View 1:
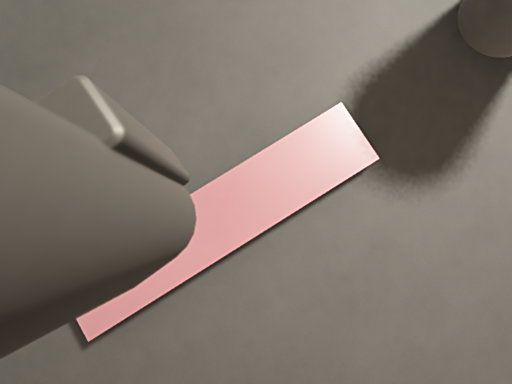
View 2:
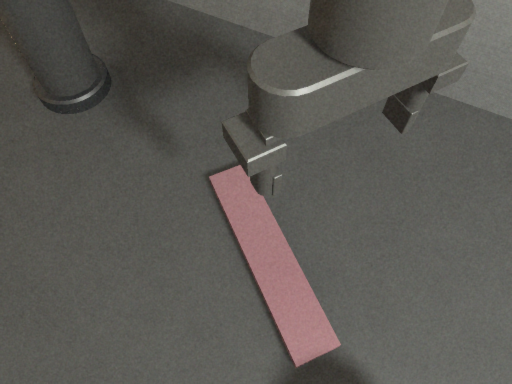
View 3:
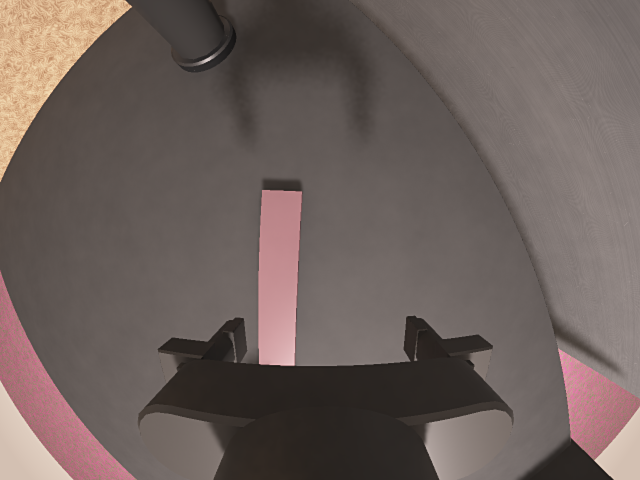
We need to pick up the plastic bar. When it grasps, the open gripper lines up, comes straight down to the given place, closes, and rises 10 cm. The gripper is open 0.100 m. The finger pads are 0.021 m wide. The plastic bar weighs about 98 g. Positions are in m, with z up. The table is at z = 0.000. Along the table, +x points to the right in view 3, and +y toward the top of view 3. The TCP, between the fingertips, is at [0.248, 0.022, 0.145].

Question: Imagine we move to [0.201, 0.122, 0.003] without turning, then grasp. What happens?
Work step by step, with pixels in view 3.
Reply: Open fingertips: [238, 194] and [327, 191]
Their height above the table: 0.003 m
Way in: clear.
The fingers overlap it by 0.009 m from their tips.
Width at the pads: 0.043 m
Once gripped, the pads press on it head-on.
Weight: about 98 g
Center of mass: [278, 284], 0.099 m horizontally from the middle of where it's gripped
The pads can hold that.
Answer: It's held firmly, and lifts cleanly.
